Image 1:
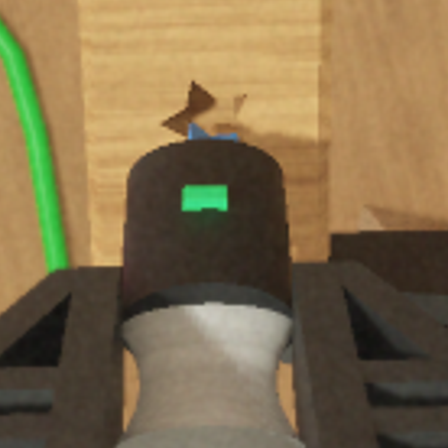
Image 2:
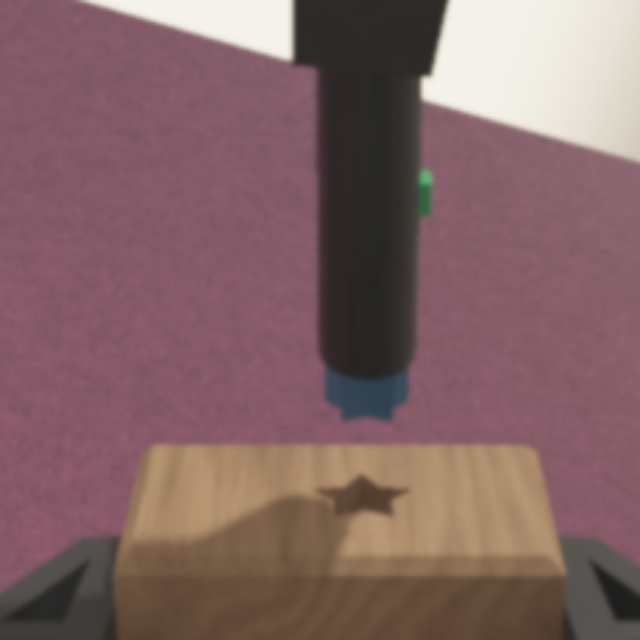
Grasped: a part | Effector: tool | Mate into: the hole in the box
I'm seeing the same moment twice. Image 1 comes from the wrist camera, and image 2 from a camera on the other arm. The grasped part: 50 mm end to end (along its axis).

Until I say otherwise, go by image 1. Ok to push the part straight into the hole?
Yes. It's lined up and straight, so push it straight in.
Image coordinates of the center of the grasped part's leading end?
(204,154)
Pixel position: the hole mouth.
(207,122)
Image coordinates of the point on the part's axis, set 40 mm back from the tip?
(208,378)
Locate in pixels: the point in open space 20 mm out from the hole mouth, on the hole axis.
(210,215)
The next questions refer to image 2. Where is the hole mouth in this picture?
(362,496)
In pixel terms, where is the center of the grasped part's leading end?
(366,408)
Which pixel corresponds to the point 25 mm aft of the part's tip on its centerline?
(369,106)
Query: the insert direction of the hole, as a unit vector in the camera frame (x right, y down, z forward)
[0.00, 0.86, 0.50]
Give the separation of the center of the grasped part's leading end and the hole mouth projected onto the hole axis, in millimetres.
8.1 mm
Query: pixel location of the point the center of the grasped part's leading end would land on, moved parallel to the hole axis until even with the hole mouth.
(365,495)
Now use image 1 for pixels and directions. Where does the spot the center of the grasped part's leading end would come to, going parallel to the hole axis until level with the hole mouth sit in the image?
(204,119)
